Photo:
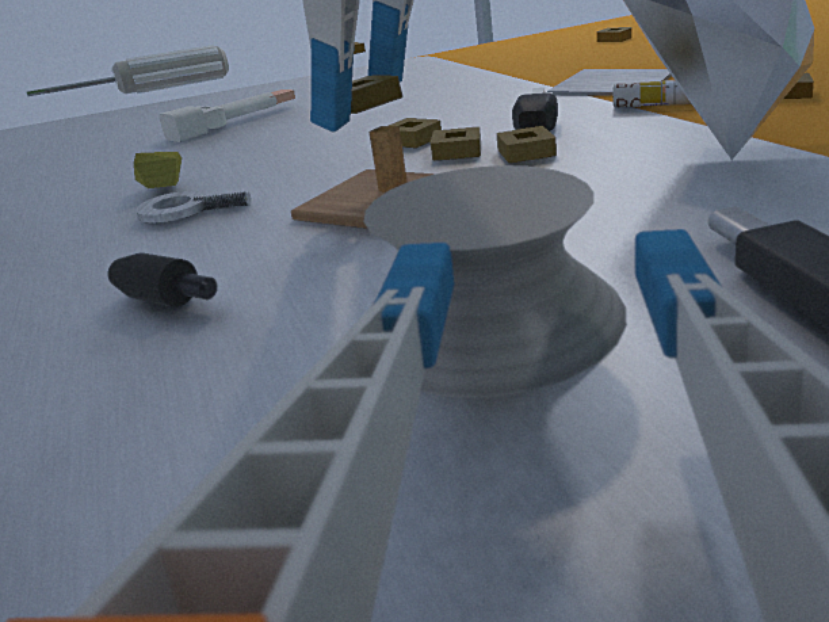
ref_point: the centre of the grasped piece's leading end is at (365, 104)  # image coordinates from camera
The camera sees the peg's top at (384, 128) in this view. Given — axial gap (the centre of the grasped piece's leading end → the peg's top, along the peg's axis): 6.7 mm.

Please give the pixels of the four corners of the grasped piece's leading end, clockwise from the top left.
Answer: (326, 111), (374, 96), (404, 97), (355, 114)
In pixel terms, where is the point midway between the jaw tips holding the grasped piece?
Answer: (359, 100)
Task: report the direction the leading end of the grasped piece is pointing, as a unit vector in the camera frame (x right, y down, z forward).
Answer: [0.20, 0.90, 0.38]
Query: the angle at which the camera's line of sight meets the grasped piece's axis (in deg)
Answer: 80
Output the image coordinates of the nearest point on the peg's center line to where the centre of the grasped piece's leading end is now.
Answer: (380, 107)
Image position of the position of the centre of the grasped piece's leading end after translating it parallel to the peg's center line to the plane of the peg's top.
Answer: (368, 125)
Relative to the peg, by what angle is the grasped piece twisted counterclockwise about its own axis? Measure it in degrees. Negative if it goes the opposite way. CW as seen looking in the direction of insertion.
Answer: -23
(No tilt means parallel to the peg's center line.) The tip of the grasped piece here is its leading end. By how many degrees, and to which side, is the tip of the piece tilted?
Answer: 6° to the right
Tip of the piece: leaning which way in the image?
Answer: Right
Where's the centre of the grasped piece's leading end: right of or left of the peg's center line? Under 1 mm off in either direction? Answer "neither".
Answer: left
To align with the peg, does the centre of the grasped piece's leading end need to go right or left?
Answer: right
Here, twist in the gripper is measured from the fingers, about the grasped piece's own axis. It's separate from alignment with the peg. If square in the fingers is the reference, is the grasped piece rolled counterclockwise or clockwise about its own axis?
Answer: clockwise
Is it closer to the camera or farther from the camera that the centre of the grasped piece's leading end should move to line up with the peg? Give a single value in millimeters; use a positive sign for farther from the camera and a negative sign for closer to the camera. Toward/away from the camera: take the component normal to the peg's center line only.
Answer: -8
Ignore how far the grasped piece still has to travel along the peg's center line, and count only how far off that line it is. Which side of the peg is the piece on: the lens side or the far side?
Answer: the far side
